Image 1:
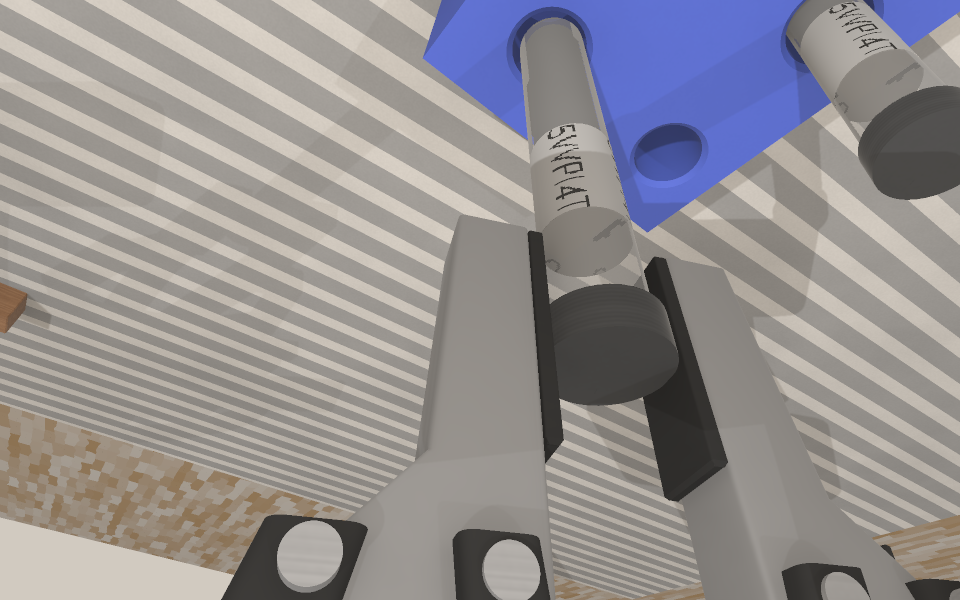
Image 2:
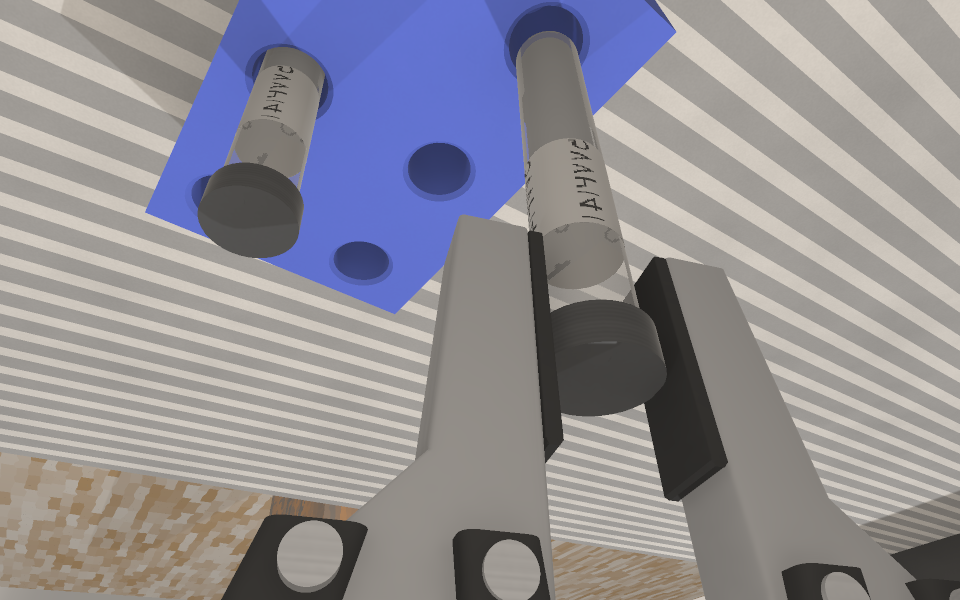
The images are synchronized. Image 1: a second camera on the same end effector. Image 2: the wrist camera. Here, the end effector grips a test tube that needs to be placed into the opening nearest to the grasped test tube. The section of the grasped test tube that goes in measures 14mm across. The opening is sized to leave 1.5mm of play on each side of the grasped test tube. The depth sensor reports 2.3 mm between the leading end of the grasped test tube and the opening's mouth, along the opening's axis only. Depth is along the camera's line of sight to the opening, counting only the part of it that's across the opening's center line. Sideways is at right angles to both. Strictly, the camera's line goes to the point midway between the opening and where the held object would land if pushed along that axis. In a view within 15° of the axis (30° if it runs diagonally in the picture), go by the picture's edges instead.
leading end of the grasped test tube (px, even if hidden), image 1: (551, 48)
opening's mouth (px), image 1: (549, 52)
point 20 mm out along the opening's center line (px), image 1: (549, 95)
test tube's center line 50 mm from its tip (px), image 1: (575, 186)
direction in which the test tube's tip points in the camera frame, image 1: [0.00, -0.75, 0.66]
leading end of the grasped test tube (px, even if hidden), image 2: (546, 60)
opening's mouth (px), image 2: (546, 47)
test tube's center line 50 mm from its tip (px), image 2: (568, 200)
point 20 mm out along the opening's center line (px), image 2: (561, 92)
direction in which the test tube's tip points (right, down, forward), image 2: [0.00, -0.75, 0.66]
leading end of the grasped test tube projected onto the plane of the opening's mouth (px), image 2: (545, 55)
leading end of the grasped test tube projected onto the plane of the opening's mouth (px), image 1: (551, 43)

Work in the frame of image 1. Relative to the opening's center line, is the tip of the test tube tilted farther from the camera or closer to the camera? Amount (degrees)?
closer, 1°

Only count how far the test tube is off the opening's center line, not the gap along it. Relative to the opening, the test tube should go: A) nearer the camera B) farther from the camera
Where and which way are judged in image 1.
B

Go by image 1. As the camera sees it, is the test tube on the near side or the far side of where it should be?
the near side

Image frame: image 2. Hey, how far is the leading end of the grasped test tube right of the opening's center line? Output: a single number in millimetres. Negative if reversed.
-1
